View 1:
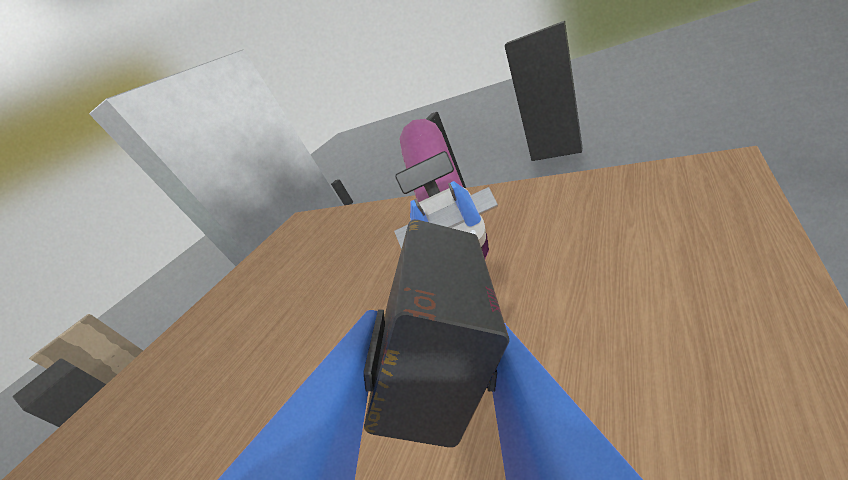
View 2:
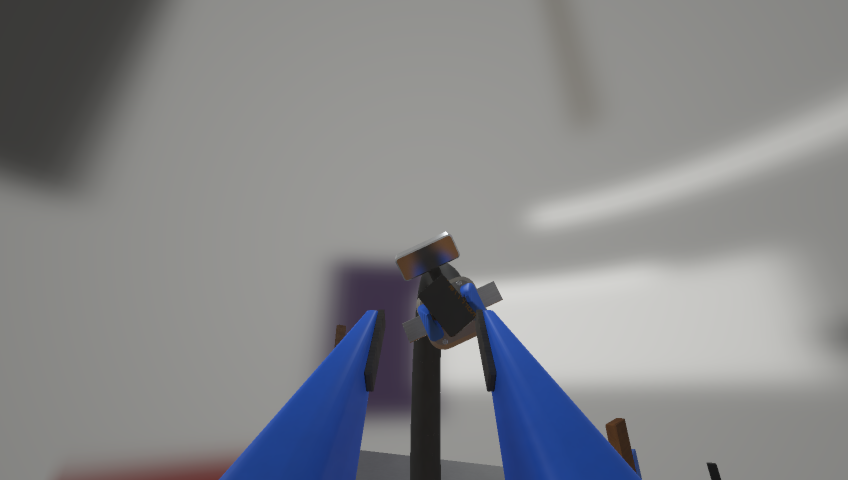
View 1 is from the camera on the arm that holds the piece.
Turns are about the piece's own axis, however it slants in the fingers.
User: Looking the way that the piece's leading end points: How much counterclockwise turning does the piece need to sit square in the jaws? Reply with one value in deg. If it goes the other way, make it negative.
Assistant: +15
